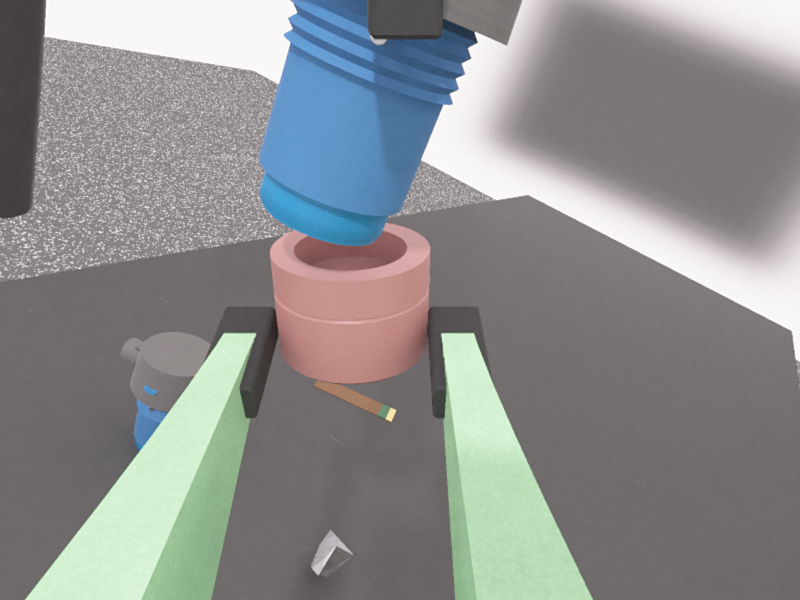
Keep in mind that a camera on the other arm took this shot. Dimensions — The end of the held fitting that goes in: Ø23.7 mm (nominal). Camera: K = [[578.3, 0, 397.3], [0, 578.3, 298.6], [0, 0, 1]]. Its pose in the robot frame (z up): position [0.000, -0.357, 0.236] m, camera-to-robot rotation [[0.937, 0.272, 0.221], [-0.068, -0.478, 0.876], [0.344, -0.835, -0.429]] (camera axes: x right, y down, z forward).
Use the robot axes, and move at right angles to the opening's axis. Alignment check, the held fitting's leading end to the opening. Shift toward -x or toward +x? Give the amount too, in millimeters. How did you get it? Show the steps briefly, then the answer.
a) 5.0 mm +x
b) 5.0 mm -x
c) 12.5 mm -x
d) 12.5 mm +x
Move to the right ≈ 5.6 mm, along [0.94, 0.04, 0.34]
Move further from the camera ≈ 9.8 mm, along [-0.03, 1.00, -0.04]
x: 5.6 × 0.94 + 9.8 × -0.03 = 5.0 mm
So: a
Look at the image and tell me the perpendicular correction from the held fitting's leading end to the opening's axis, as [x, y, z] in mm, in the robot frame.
[5.0, 10.1, 1.6]
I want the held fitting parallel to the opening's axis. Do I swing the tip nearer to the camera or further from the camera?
Nearer
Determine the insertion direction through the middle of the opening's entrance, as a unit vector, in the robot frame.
[0.34, -0.02, -0.94]
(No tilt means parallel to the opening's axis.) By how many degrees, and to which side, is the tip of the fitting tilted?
21° to the left
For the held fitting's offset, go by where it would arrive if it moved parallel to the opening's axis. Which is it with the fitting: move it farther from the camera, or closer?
Move it farther from the camera, 9.8 mm.
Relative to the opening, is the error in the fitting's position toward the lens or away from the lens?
Toward the lens
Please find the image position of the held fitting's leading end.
(320, 215)
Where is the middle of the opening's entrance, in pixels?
(350, 247)
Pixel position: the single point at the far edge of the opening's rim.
(348, 227)
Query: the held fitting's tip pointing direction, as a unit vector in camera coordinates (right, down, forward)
[-0.36, 0.83, 0.43]
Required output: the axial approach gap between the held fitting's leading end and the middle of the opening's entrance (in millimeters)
10.6
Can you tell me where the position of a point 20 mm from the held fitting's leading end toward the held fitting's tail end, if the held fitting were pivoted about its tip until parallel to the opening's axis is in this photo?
(313, 104)
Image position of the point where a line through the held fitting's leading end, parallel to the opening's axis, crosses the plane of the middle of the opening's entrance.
(323, 267)
